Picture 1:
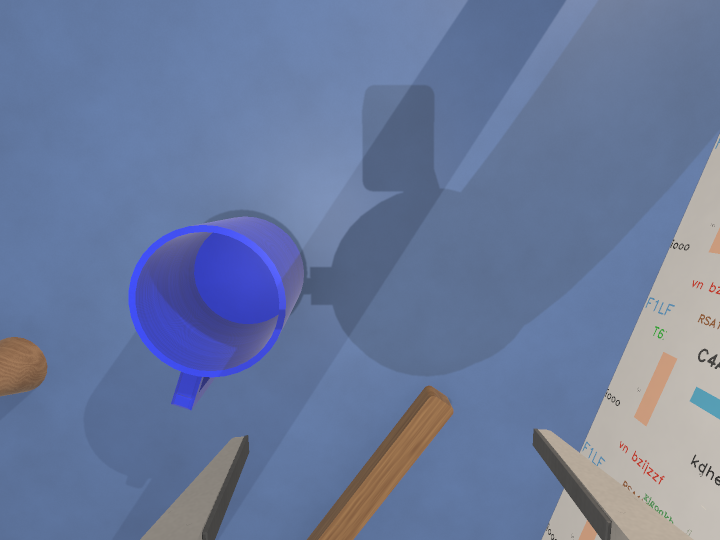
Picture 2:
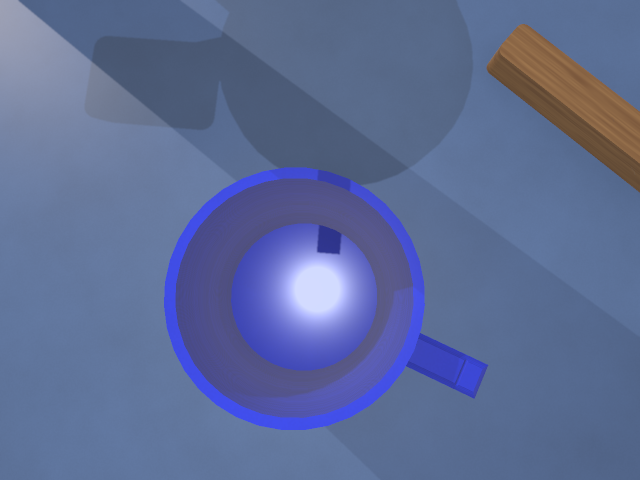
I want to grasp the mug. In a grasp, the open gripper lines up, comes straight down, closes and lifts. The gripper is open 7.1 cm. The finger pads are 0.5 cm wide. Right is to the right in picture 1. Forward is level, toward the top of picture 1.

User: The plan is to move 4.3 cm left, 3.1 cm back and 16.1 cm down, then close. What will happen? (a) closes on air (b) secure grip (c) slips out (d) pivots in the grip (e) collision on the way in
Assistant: e

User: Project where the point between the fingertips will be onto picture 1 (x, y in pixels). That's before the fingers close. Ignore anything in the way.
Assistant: (297, 347)

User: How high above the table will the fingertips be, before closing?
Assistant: 5.5 cm
